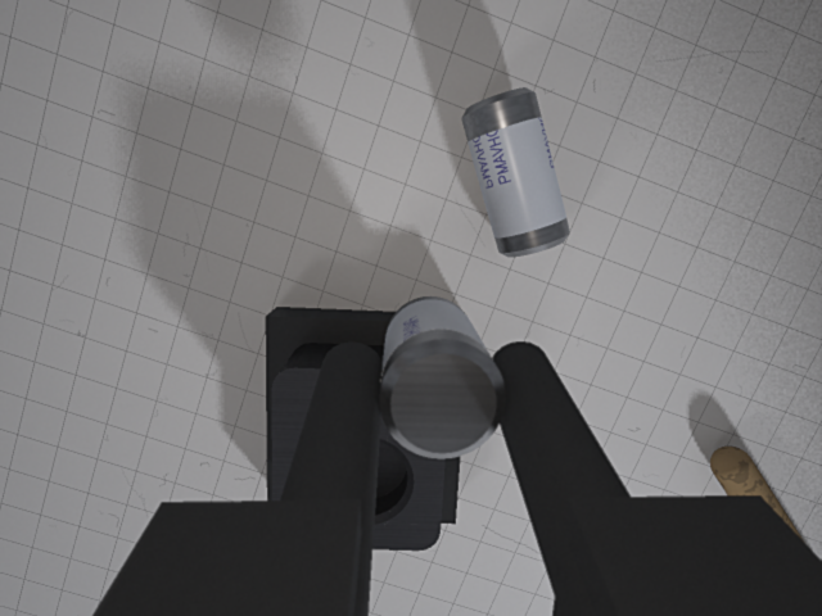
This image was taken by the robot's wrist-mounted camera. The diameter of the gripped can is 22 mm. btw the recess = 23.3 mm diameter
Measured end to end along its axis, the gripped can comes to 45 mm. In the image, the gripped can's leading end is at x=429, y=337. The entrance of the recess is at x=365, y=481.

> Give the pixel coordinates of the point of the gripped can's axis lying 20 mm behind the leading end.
x=434, y=360

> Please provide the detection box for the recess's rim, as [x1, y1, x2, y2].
[323, 442, 407, 519]

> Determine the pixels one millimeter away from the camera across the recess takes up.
3.3

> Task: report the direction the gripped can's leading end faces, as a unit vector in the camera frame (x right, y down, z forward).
[-0.02, -0.20, 0.98]

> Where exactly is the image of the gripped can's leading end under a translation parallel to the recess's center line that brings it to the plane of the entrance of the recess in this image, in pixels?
x=428, y=334

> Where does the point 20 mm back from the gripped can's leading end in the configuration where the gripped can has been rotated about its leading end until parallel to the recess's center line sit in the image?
x=434, y=360

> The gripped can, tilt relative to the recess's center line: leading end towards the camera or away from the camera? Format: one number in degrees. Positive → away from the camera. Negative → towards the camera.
0.0

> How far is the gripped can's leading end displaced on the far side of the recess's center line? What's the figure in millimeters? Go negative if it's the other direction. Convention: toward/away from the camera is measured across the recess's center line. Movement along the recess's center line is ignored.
-41.8
